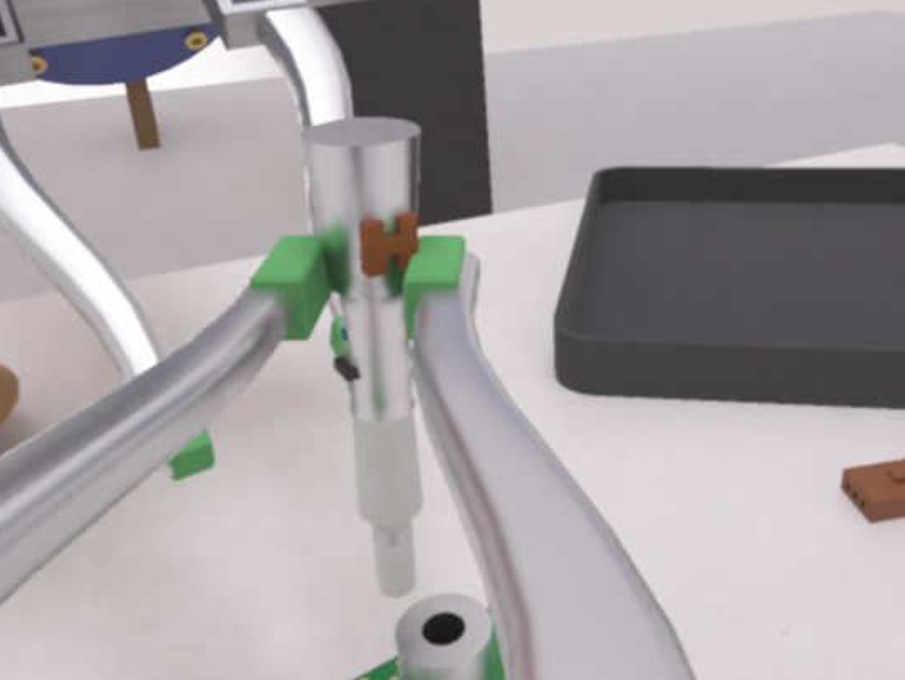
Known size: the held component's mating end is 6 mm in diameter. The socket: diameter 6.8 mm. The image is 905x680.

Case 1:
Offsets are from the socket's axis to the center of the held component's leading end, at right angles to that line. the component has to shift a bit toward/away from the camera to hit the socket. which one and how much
toward, 3.5 mm

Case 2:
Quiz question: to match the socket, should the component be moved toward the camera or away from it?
Toward it

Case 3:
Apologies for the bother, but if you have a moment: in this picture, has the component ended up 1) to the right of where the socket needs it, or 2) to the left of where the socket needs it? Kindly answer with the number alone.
2

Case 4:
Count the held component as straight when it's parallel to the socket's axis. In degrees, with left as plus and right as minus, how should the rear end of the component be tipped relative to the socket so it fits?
+2°

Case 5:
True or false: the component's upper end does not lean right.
false

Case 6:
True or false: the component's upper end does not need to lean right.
true
